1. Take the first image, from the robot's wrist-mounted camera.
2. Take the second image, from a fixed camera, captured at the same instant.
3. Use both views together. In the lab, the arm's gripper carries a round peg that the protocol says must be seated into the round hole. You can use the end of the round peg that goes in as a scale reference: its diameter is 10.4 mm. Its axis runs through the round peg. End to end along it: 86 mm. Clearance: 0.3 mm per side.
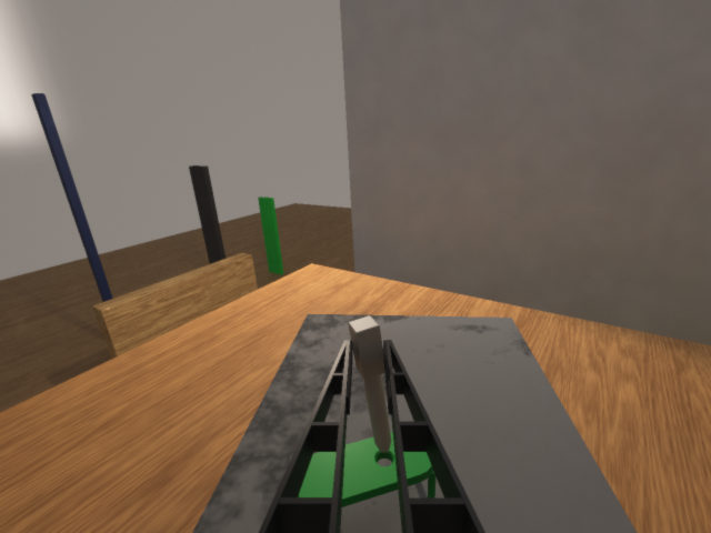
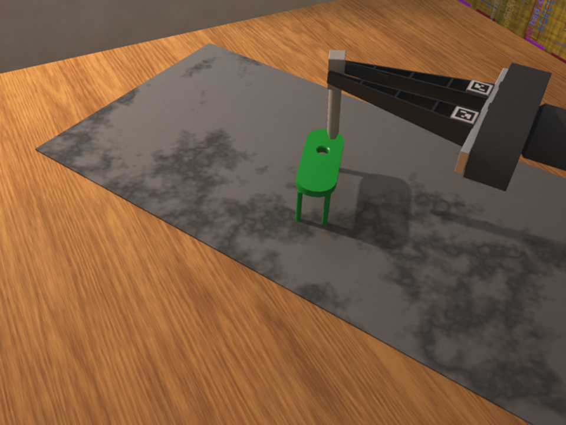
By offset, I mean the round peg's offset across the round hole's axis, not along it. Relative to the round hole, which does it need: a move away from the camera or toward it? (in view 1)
away

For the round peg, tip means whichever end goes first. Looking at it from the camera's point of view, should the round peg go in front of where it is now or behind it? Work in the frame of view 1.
behind

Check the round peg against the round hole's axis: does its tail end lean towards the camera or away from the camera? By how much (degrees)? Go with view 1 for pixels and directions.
0°

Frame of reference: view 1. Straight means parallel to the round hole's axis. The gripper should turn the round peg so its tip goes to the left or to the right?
So the tip goes to the left.

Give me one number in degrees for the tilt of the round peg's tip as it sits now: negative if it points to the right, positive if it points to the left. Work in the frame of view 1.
-6°
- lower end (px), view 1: [384, 447]
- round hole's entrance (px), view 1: [384, 458]
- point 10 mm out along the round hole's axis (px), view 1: [384, 446]
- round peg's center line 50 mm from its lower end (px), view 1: [372, 380]
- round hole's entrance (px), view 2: [323, 150]
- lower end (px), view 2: [332, 137]
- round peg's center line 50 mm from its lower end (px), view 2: [335, 91]
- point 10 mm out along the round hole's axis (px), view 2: [323, 141]
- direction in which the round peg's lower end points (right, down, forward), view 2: [0.02, 0.65, 0.76]
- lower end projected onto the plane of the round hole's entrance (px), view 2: [330, 153]
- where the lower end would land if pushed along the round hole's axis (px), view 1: [384, 469]

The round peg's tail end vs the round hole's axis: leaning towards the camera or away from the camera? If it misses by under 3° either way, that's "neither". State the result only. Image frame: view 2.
towards
